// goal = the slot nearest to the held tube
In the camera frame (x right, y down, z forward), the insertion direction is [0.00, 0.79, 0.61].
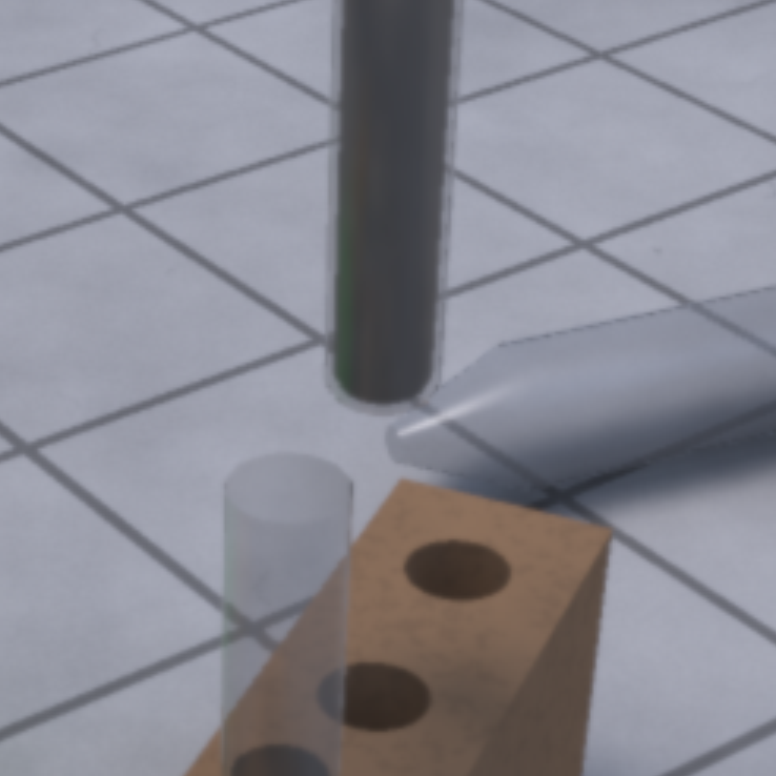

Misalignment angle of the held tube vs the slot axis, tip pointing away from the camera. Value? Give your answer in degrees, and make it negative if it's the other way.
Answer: 5

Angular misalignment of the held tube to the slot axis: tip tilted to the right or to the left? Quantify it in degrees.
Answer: Right, 1°

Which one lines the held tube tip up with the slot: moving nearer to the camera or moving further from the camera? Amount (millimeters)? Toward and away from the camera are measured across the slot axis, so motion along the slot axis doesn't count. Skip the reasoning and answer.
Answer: Nearer, 2.4 mm

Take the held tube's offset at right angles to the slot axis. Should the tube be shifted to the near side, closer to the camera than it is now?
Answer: Yes
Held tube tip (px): (382, 384)
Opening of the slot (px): (373, 696)
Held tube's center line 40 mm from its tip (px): (397, 25)
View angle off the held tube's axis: 54°
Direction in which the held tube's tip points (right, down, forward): [0.02, 0.74, 0.68]
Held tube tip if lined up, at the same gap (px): (391, 397)
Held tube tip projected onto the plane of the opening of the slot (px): (365, 682)
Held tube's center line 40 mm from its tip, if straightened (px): (403, 8)
